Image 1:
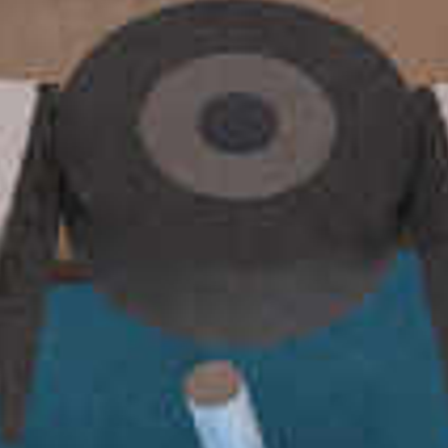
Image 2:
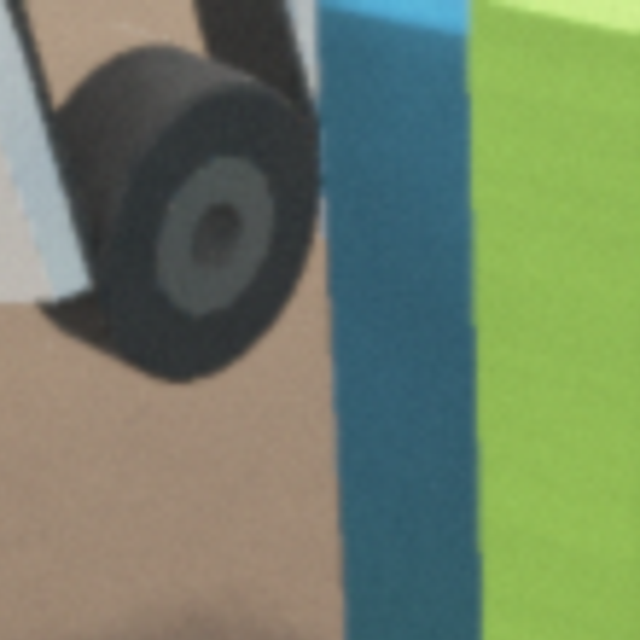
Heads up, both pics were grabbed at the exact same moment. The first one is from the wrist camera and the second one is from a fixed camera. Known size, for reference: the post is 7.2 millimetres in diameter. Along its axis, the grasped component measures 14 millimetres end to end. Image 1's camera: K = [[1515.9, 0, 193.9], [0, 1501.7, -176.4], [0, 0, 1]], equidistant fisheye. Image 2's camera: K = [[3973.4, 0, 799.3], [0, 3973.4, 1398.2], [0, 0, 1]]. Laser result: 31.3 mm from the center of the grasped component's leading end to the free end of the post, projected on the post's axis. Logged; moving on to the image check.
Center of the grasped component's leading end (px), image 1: [235, 208]
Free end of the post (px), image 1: [213, 384]
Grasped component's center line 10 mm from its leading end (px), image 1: [237, 147]
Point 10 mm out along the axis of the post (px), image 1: [198, 336]
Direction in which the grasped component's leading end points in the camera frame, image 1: [0.00, 0.79, 0.61]
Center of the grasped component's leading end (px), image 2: [216, 236]
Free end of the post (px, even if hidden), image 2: [409, 316]
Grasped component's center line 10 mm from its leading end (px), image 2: [155, 207]
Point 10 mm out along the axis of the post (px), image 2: [333, 298]
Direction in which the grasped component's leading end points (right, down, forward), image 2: [0.77, 0.47, -0.43]
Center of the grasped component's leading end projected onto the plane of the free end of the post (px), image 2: [446, 293]
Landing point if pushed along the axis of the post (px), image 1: [279, 377]
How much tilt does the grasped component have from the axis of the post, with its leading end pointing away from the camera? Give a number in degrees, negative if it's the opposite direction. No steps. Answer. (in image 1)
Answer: 7
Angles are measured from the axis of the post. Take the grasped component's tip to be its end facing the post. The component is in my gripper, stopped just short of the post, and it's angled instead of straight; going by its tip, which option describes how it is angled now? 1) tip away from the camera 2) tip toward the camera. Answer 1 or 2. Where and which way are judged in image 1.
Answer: 1
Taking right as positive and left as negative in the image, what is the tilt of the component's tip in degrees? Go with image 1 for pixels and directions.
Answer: -10°
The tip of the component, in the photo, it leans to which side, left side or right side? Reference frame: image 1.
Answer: left
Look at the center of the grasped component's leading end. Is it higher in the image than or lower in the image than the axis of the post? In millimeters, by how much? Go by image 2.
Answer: 3 mm higher
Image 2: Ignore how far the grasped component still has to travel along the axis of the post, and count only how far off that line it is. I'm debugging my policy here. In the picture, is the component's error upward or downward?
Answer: Upward
